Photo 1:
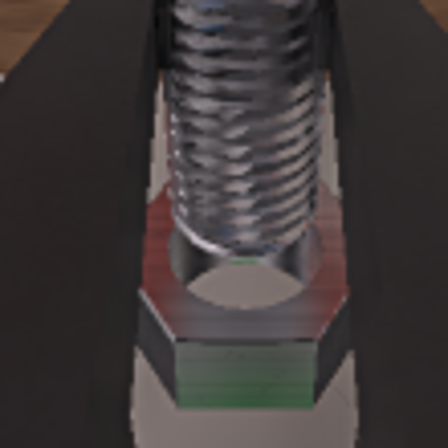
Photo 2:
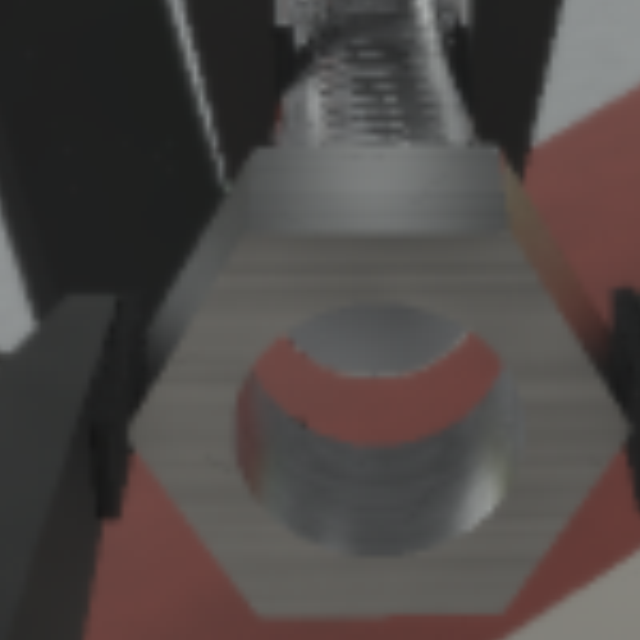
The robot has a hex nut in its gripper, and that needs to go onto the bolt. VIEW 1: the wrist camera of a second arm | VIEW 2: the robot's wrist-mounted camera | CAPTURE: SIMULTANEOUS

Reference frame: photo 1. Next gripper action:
It's lined up and straight, so push it straight on.

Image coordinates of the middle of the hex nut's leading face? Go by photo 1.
[245, 247]

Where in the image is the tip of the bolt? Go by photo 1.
[244, 205]

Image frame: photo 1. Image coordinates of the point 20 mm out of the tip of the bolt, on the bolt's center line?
[244, 314]

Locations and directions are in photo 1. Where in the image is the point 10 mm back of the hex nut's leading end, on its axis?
[245, 301]

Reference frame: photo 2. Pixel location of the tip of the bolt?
[374, 280]

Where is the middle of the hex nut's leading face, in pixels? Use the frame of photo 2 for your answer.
[377, 329]

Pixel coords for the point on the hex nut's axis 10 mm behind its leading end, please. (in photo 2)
[378, 404]

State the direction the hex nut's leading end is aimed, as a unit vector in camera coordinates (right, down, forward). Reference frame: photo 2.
[-0.01, -0.30, 0.95]

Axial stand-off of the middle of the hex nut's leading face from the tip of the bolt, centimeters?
0.73 cm

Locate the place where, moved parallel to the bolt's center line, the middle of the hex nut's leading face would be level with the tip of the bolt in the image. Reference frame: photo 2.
[376, 280]

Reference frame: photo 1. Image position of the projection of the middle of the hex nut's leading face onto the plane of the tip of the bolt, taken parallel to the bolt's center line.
[245, 205]

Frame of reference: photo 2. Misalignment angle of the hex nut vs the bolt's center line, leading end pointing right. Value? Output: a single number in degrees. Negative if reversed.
0
